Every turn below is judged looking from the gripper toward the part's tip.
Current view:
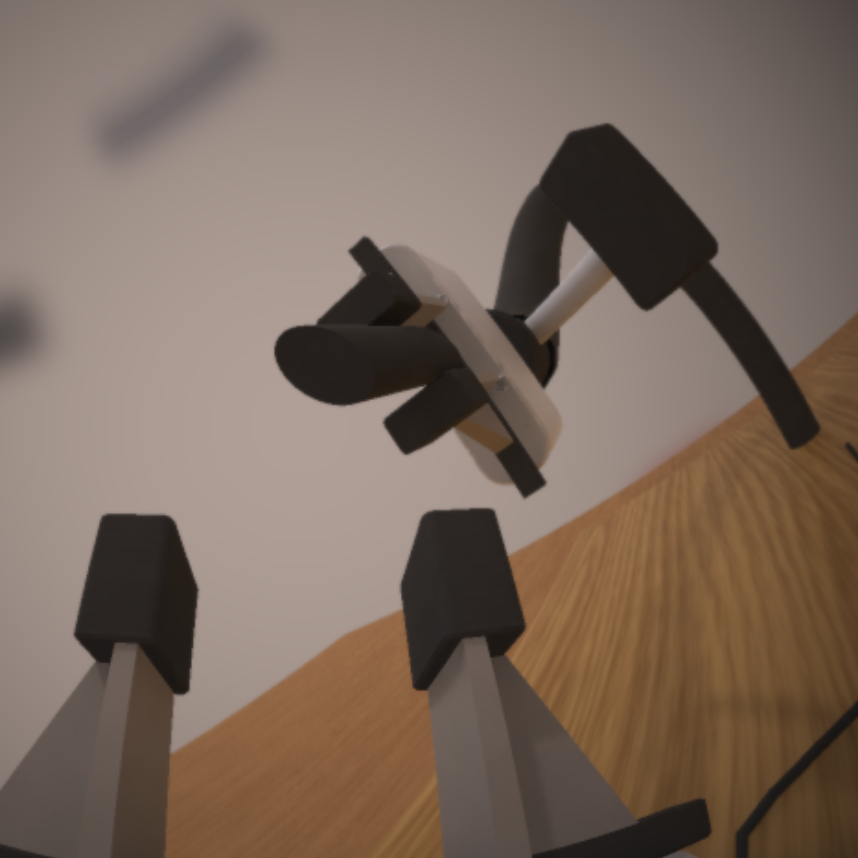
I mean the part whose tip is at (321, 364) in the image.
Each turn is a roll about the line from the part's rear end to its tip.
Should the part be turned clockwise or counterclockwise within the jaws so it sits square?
counterclockwise
